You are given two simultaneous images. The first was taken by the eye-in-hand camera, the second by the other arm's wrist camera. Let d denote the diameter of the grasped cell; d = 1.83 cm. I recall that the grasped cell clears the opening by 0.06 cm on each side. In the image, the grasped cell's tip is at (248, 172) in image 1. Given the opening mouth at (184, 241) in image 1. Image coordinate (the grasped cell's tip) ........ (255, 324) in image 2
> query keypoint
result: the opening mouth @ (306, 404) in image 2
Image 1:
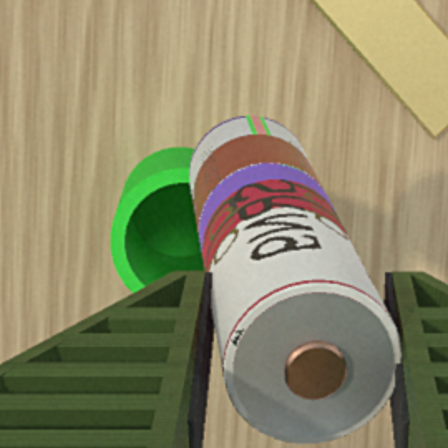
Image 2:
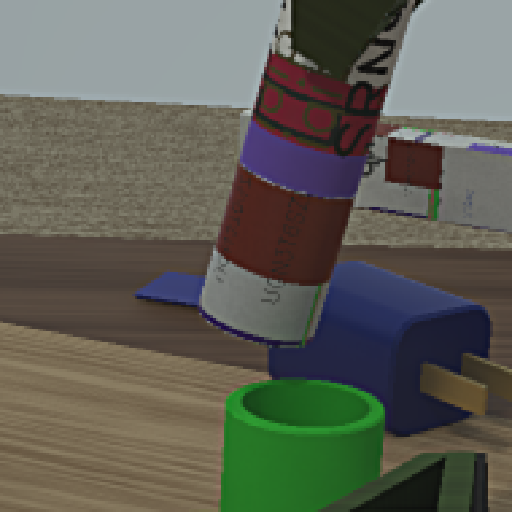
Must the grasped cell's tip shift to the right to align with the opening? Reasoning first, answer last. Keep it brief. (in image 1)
Tip at (248, 172), opening at (184, 241)
Gap along the axis ≈ 8.0 mm
Pushed straight in, it lands at (244, 167)
Its miss has a component of 60.8 px to the right
Scale that way ≈ 6.18 px/mm
Offset = 60.8 / 6.18 = 9.8 mm
Answer: no

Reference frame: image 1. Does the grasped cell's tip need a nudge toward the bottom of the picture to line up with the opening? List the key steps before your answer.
Tip at (248, 172), opening at (184, 241)
Gap along the axis ≈ 8.0 mm
Pushed straight in, it lands at (244, 167)
Its miss has a component of 73.7 px toward the top of the picture
Scale that way ≈ 6.12 px/mm
Offset = 73.7 / 6.12 = 12.0 mm
Answer: yes

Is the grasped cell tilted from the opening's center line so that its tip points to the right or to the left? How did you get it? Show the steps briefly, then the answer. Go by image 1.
Tip at (248, 172)
50 mm back along its center line: (293, 305)
If it were straight, that would be at (282, 215)
The difference has a component of 11.9 px to the right
At about 8.87 px/mm, that's 11.9 / 8.87 = 1.3 mm
Its tail end leans asin(1.3 / 50) = 1° that way, so its tip points to the left
Answer: left

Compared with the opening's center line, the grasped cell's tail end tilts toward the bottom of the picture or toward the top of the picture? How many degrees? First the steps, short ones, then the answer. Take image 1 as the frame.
Tip at (248, 172)
50 mm back along its center line: (293, 305)
If it were straight, that would be at (282, 215)
The difference has a component of 92.1 px toward the bottom of the picture
At about 8.79 px/mm, that's 92.1 / 8.79 = 10.5 mm
Its tail end leans asin(10.5 / 50) = 12° that way, so its tip points toward the top of the picture
Answer: down, 12 degrees

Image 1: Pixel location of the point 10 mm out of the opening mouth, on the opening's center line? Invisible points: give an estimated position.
(186, 252)

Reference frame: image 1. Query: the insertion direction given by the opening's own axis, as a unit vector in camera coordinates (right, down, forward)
[-0.12, -0.15, 0.98]

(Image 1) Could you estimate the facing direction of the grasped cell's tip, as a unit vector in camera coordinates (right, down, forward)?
[-0.14, -0.35, 0.92]

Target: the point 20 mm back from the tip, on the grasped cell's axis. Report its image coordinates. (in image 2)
(290, 205)

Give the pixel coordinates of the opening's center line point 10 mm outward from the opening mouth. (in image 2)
(310, 341)

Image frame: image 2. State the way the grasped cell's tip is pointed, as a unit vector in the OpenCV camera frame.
[-0.32, 0.89, 0.32]

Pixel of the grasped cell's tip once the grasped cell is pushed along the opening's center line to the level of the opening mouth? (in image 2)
(252, 372)

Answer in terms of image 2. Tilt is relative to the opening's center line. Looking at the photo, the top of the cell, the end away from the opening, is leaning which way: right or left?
right

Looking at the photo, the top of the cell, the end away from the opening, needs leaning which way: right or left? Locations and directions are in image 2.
left

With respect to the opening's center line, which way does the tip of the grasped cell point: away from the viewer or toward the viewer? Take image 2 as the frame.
away
